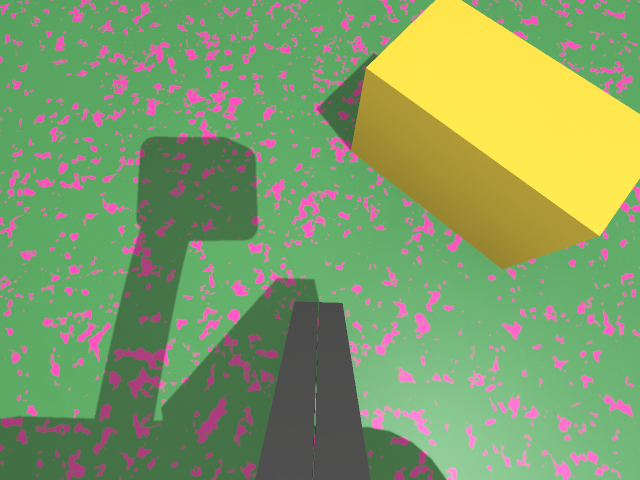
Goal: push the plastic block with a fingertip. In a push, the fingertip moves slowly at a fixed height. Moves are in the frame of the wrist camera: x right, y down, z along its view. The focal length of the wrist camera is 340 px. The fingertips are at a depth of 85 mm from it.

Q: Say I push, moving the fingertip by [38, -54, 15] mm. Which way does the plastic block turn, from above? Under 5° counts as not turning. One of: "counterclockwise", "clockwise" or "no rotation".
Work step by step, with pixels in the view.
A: The push goes from [317, 322] to [446, 126].
In the view, it goes mostly up.
The center of mass is at [476, 144]. Projected to the push's height, it's at [470, 151].
The push's line passes left of the center of mass.
Pushing up, left of the center of mass, turns it clockwise.
Answer: clockwise
